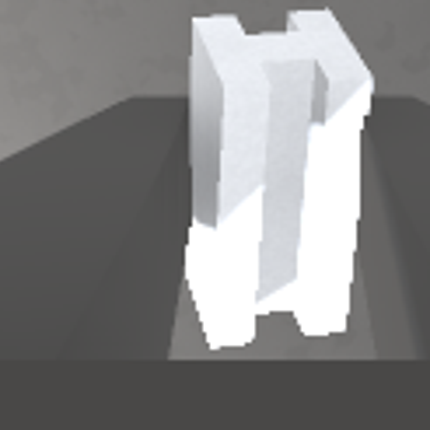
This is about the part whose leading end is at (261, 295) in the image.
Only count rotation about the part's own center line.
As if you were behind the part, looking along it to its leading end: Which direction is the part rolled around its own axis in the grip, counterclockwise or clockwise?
Counterclockwise
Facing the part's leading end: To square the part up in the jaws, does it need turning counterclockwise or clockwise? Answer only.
Counterclockwise
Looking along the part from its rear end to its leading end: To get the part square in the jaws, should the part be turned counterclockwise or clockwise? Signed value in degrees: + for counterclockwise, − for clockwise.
-14.6
